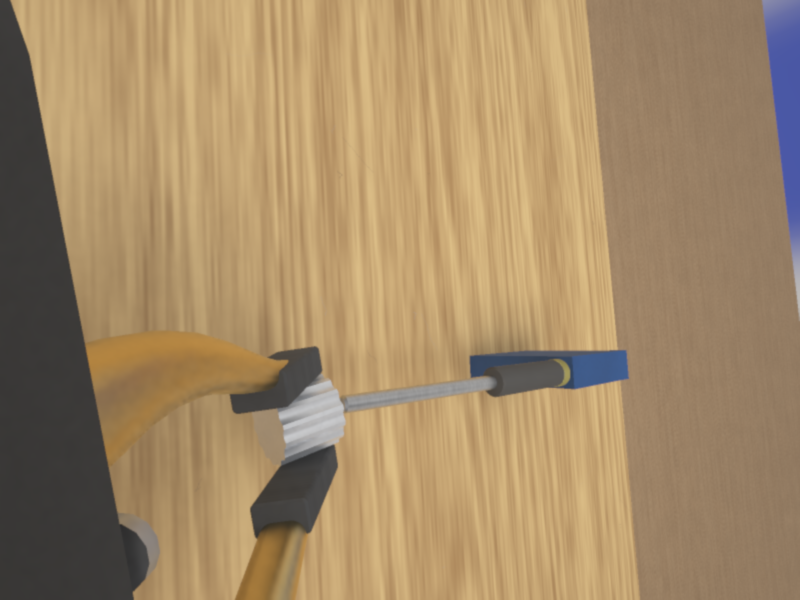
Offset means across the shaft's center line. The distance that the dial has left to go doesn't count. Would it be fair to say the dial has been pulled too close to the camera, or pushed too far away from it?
pulled
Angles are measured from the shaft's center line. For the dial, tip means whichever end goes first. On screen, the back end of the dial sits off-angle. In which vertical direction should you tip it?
Up
